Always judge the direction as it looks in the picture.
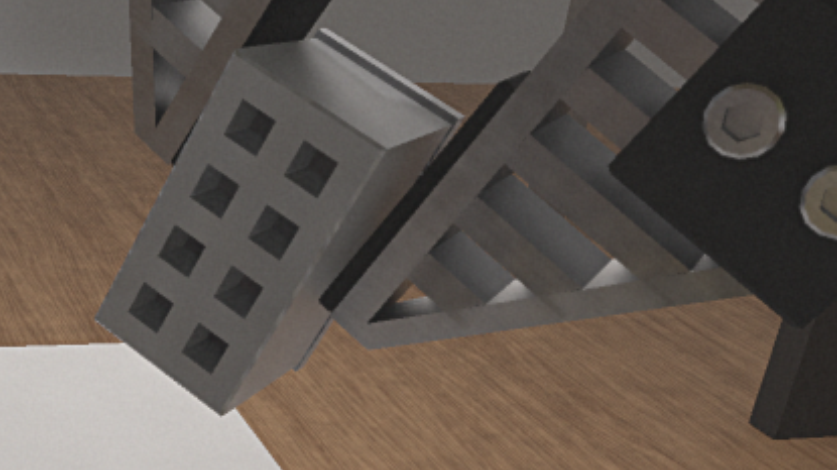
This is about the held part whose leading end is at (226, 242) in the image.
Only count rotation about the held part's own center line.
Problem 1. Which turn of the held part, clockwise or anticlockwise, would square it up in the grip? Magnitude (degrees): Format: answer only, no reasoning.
8° clockwise
